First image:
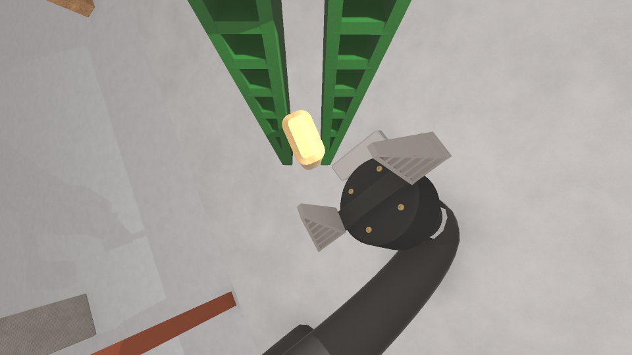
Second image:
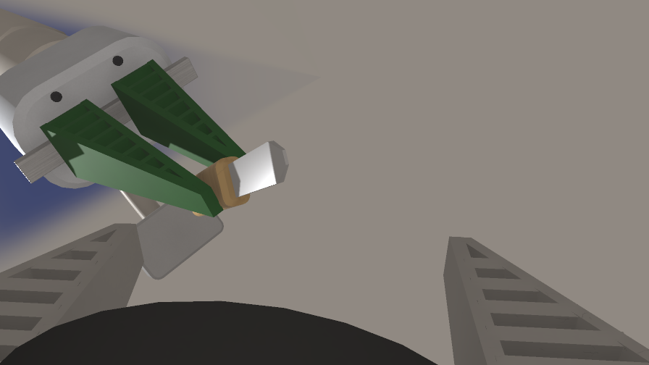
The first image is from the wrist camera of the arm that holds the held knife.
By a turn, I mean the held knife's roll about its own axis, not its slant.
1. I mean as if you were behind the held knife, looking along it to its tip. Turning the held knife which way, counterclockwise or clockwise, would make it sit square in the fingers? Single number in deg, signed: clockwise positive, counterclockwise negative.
+23.5

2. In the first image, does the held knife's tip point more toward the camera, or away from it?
away

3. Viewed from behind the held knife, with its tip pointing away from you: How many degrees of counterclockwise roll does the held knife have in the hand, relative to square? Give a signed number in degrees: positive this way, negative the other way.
+23.5

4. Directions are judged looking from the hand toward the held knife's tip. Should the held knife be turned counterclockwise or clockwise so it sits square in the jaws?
clockwise
